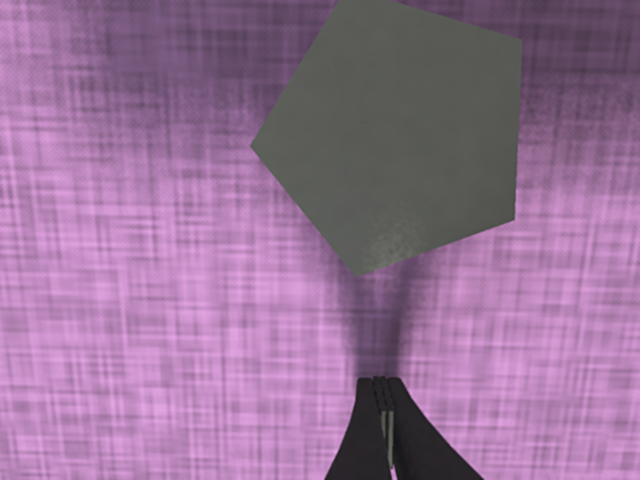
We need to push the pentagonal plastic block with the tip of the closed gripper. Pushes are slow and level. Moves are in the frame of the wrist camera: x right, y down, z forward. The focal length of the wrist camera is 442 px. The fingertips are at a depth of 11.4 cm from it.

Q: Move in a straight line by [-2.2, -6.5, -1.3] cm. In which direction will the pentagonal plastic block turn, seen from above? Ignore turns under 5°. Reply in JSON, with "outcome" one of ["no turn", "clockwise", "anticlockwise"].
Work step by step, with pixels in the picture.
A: The push goes from [378, 402] to [290, 136].
In the picture, it goes mostly up.
The center of mass is at [389, 140]. Projected to the push's height, it's at [385, 141].
The push's line passes left of the center of mass.
Pushing up, left of the center of mass, turns it clockwise.
Answer: {"outcome": "clockwise"}
